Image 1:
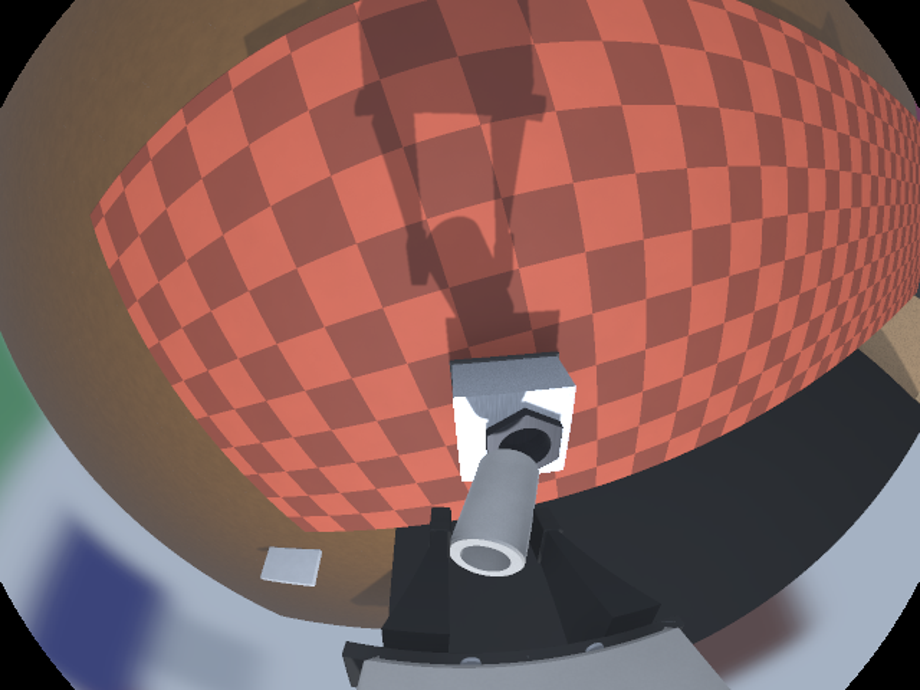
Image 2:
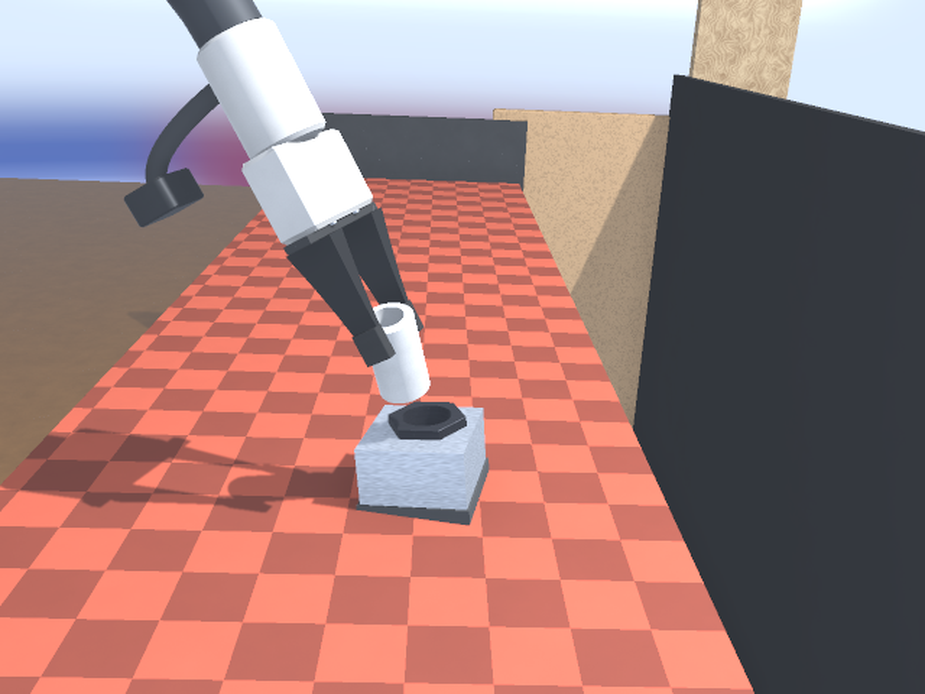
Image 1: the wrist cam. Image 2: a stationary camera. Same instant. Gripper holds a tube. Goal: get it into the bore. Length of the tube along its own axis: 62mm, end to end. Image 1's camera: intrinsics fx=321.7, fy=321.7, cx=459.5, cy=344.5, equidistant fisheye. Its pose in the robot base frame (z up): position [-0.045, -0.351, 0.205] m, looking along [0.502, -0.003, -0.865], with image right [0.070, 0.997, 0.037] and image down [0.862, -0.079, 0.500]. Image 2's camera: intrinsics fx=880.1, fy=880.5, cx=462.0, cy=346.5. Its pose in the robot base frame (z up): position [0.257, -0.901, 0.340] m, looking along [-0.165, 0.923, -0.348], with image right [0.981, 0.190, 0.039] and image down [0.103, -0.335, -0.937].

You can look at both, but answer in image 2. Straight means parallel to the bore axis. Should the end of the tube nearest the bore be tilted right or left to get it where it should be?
left

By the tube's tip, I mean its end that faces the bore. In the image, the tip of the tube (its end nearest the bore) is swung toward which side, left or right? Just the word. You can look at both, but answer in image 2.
right

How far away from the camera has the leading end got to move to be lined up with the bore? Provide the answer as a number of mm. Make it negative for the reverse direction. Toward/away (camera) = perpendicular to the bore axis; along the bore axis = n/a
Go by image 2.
+12.8

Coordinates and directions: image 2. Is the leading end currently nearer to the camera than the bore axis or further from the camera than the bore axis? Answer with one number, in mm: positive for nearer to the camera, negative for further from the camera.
+12.8

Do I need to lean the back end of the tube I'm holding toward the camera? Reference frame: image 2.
No.
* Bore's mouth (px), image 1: x=524, y=448
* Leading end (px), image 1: x=508, y=472
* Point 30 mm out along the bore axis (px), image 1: x=533, y=480
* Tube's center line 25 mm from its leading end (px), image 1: x=500, y=503
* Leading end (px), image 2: x=404, y=386
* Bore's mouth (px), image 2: x=426, y=415
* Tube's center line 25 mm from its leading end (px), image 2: x=397, y=359
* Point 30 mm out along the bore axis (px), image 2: x=423, y=378
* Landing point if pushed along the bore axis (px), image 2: x=407, y=423
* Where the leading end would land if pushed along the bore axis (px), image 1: x=501, y=440
